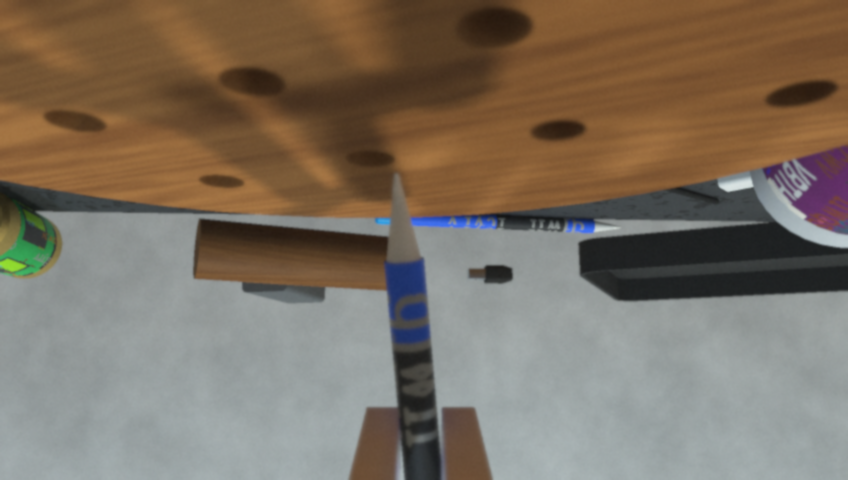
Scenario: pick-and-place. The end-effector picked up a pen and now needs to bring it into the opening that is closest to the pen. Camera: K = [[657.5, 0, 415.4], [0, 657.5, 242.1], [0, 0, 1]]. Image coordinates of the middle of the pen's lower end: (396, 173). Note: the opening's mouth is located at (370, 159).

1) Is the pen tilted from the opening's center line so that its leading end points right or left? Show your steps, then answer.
Leading end at (396, 173)
50 mm back along its center line: (420, 444)
If it were straight, that would be at (393, 473)
The difference has a component of 30.8 px right
At about 5.8 px/mm, that's 30.8 / 5.8 = 5.3 mm
Its tail end leans asin(5.3 / 50) = 6° that way, so its leading end points left
Answer: left

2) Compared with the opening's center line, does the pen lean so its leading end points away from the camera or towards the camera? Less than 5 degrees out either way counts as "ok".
towards

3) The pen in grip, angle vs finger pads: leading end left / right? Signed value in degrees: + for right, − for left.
-5

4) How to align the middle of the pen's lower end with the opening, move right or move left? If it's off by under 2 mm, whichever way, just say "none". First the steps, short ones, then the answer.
Leading end at (396, 173), opening at (370, 159)
Gap along the axis ≈ 0.3 mm
Pushed straight in, it lands at (396, 171)
Its miss has a component of 25.8 px right
Scale that way ≈ 5.88 px/mm
Offset = 25.8 / 5.88 = 4.4 mm
Answer: left

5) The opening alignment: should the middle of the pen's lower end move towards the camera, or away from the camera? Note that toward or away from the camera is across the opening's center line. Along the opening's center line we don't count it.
towards

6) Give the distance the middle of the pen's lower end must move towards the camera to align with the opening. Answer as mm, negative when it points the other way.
6.5

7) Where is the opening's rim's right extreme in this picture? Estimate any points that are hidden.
(395, 159)

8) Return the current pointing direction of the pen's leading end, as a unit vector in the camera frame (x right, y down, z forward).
[-0.09, -0.99, -0.13]
